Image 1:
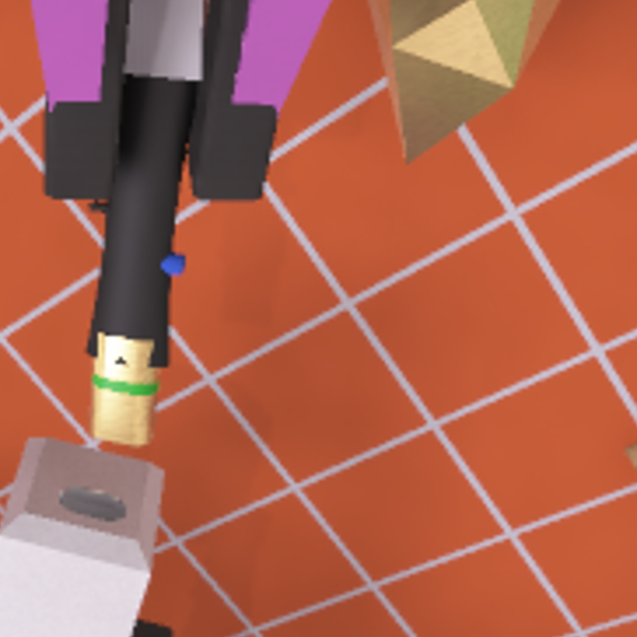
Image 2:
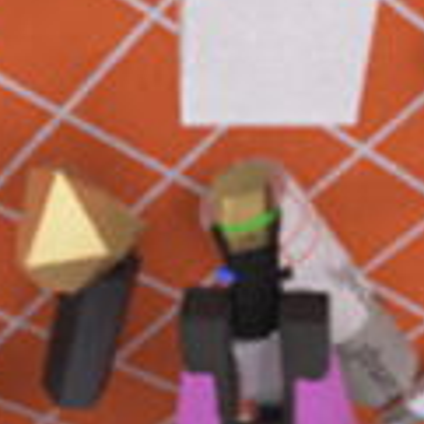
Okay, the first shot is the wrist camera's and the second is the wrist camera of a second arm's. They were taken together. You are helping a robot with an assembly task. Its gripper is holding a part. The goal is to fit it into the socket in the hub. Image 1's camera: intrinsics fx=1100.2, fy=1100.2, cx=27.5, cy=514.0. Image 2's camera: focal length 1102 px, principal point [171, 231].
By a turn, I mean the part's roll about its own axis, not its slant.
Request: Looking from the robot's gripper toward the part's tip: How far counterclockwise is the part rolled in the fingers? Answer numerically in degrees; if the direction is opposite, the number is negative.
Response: -22.6
